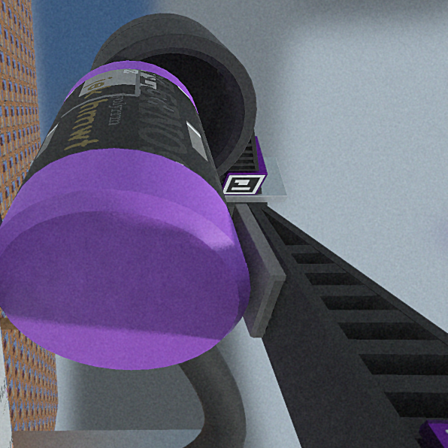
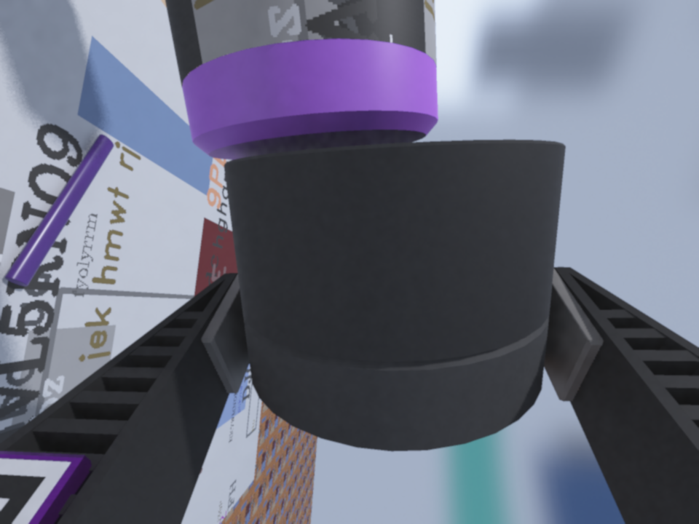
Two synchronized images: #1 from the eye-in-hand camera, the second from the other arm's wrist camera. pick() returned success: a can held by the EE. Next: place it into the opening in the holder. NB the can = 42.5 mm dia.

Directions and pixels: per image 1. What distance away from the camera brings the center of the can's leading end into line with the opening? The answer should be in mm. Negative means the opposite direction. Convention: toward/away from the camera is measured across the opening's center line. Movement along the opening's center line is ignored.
+2.6
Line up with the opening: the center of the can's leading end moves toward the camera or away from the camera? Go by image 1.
Away
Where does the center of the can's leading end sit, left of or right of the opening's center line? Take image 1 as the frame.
Left
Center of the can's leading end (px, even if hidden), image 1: [127, 128]
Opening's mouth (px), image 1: [165, 126]
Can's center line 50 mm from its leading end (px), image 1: [117, 236]
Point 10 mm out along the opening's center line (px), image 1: [168, 141]
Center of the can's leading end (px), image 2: [319, 148]
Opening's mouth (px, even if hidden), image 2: [385, 158]
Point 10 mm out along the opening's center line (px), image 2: [383, 98]
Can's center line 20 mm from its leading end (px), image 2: [306, 25]
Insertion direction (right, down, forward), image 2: [0.05, 0.97, 0.24]
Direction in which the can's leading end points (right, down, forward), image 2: [0.09, 0.97, 0.23]
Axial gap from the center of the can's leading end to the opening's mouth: 2.5 mm
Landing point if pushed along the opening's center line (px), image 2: [320, 162]
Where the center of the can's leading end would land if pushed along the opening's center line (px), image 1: [127, 125]
